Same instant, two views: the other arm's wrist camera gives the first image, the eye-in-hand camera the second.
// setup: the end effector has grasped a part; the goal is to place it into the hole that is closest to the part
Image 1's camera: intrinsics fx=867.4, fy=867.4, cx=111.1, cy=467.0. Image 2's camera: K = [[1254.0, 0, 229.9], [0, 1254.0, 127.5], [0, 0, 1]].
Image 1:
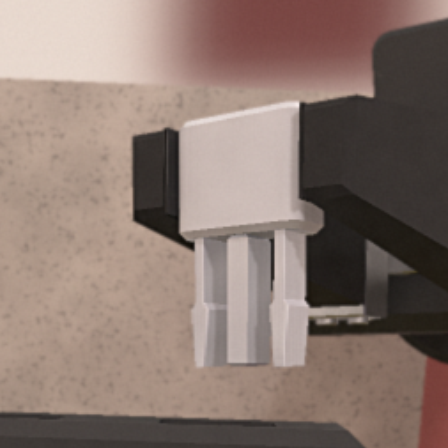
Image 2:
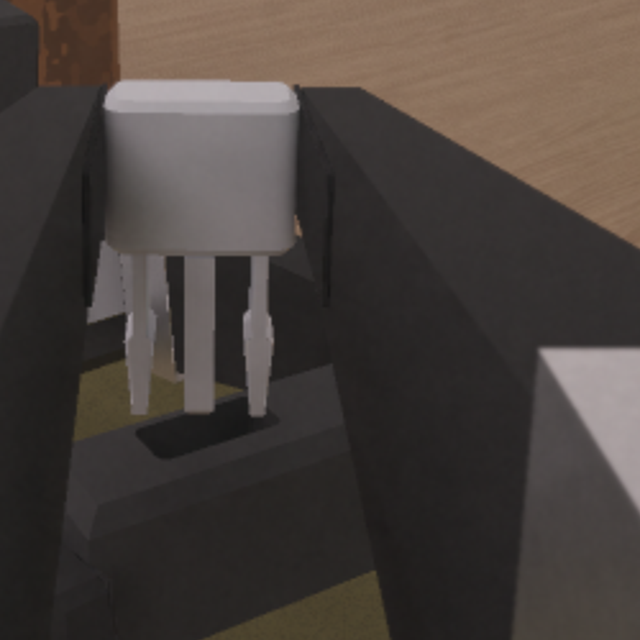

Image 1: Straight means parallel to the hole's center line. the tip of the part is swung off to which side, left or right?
right
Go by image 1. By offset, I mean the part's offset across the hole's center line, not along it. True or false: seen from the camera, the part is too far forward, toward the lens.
False
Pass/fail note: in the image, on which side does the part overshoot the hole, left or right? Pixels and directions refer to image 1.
Right
